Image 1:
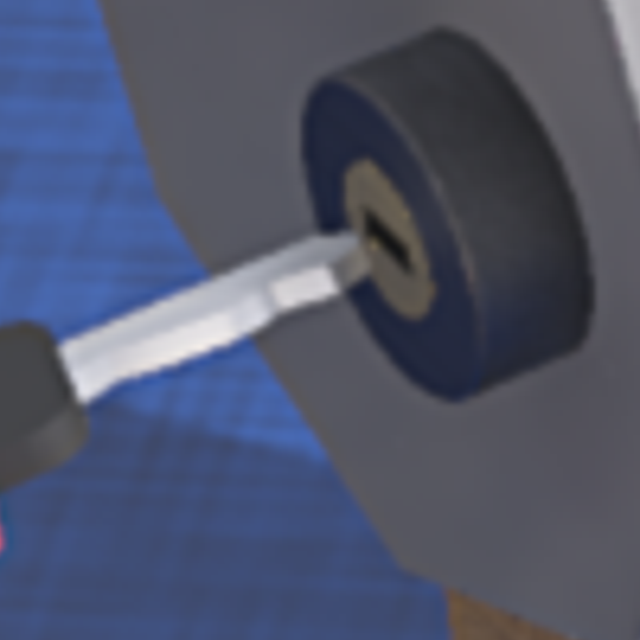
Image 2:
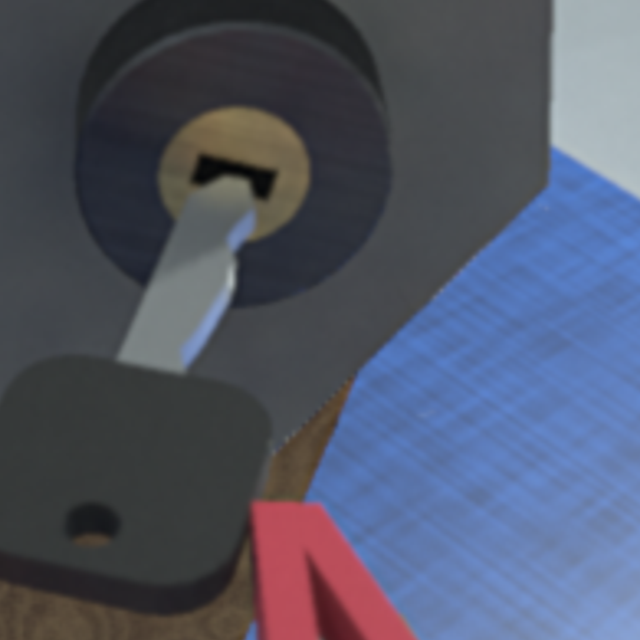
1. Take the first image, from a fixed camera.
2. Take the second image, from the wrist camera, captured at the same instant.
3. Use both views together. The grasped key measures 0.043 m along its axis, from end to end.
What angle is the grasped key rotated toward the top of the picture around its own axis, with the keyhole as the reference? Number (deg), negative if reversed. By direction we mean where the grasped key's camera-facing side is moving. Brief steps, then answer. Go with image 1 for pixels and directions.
Across its leading end, its midline runs from [357, 238] to [368, 265]
Matched to the keyhole, that would run from [358, 240] to [367, 263]
So it's rolled about 14° toward the top of the picture
Final answer: +14

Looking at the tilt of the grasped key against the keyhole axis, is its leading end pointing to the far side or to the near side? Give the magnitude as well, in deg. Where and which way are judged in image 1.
19° to the near side
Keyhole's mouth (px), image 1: [387, 240]
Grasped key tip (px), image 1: [363, 251]
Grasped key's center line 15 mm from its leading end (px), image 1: [175, 332]
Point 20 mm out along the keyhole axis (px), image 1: [150, 342]
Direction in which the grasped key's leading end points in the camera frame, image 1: [0.92, -0.39, 0.07]
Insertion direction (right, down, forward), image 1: [0.85, -0.37, 0.39]
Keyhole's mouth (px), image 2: [234, 176]
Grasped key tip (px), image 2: [235, 190]
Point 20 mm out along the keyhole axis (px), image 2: [247, 315]
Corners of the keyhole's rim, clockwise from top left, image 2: [198, 151], [280, 169], [268, 202], [188, 183]
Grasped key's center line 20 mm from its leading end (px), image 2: [168, 355]
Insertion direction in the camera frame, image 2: [0.01, -0.68, 0.73]
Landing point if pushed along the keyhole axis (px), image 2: [234, 177]
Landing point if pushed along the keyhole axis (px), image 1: [388, 241]

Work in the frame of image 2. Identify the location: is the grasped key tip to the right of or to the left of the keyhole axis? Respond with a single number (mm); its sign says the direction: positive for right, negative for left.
0.0
